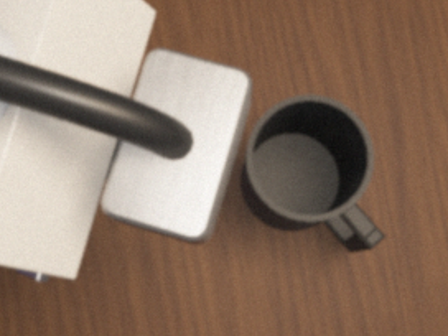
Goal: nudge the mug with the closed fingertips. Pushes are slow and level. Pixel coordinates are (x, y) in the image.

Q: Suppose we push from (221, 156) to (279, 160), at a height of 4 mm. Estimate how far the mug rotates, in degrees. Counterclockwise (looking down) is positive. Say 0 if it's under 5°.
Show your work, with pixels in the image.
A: In the image, it goes mostly right.
The center of mass is at (304, 179). Projected to the push's height, it's at (297, 186).
The push's line passes above the center of mass.
Pushing right, above the center of mass, turns it clockwise.
Answer: -11
